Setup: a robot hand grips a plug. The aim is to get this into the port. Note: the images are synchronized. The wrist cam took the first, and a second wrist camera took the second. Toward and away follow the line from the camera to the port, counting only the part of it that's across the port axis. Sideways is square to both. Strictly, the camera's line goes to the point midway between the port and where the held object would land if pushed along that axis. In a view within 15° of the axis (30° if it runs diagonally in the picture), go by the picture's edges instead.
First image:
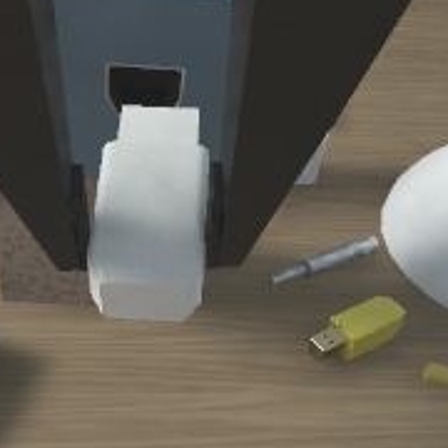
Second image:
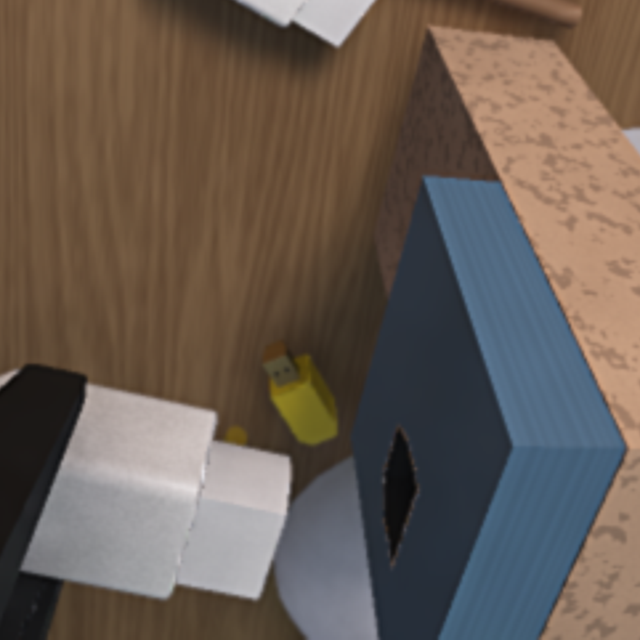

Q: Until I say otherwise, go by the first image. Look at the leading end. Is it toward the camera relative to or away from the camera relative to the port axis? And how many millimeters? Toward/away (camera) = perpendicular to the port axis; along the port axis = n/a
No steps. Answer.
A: Toward, 2.5 mm

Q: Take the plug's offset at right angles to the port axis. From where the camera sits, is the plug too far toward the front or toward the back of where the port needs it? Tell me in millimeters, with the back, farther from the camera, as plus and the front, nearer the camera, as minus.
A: -2.5 mm

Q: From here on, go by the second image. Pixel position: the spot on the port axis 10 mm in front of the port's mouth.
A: (344, 488)

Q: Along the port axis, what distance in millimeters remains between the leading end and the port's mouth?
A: 21.7 mm

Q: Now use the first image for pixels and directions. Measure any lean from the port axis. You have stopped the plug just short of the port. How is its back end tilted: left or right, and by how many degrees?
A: Left, 5°

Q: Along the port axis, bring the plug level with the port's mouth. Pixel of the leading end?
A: (159, 83)

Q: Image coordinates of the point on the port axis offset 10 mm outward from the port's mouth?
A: (144, 112)

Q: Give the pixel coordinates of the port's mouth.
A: (144, 92)

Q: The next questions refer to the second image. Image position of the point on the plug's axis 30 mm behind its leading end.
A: (108, 484)

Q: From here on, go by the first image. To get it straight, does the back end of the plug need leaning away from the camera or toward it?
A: Toward the camera

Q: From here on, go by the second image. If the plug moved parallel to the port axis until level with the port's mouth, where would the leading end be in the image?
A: (395, 519)

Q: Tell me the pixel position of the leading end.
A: (276, 520)

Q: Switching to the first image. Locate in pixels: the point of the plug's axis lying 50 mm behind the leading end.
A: (145, 280)

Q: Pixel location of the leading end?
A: (161, 128)

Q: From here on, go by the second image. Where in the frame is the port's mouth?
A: (397, 488)
